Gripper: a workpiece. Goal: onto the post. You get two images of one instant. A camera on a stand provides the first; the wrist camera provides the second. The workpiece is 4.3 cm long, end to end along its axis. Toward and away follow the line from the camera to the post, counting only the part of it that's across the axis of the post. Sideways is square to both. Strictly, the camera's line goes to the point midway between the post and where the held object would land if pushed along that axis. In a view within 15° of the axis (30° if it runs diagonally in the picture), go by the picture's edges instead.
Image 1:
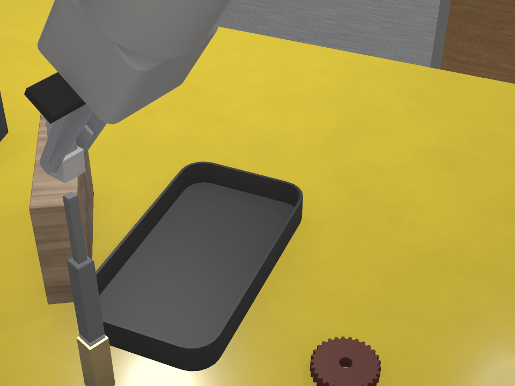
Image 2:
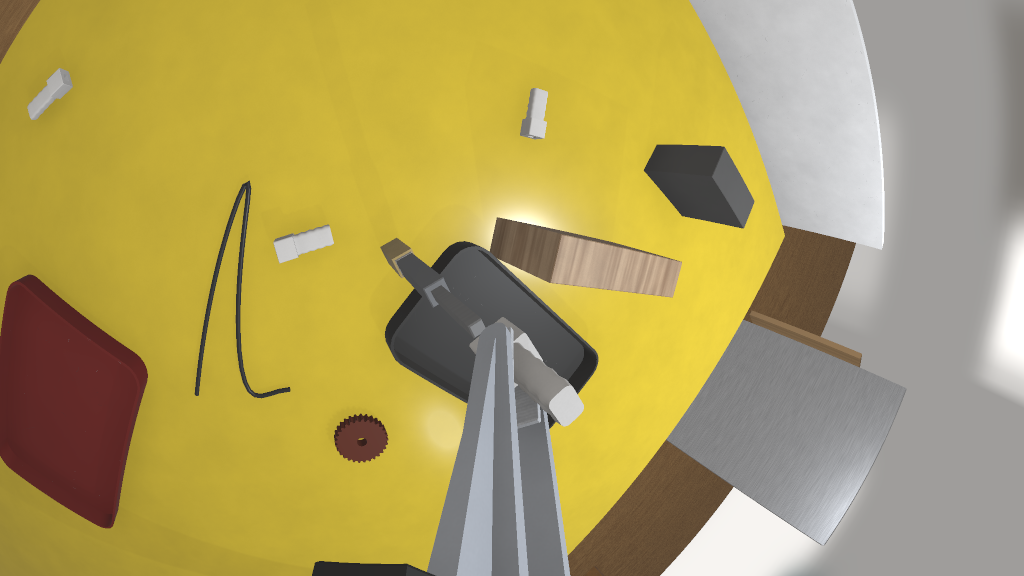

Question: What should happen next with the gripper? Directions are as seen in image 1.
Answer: Roll the workpiece 9° clockwise, as seen from its back end. Then push it straight on.
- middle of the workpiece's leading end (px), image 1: (66,172)
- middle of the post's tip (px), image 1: (69,195)
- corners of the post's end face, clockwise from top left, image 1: (63,195), (71,191), (76,195), (68,199)
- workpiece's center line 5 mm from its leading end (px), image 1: (65,165)
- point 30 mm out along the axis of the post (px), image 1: (63,153)
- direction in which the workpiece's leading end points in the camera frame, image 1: [-0.03, 0.81, 0.58]
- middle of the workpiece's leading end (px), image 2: (496,344)
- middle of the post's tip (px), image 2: (477,328)
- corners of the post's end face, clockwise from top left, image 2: (470,327), (480,320), (485,330), (475,336)
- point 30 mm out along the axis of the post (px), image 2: (513,360)
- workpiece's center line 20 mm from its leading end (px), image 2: (524,369)
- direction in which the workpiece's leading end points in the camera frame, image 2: [-0.49, -0.30, 0.82]
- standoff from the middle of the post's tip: 16.7 mm
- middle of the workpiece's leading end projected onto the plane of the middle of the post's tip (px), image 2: (477,328)
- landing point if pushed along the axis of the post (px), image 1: (69,195)
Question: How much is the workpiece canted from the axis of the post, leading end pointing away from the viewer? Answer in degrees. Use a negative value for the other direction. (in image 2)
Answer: -2
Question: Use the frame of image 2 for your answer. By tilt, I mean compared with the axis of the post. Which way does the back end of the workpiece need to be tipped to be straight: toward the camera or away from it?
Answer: The back end needs to be tipped toward the camera.
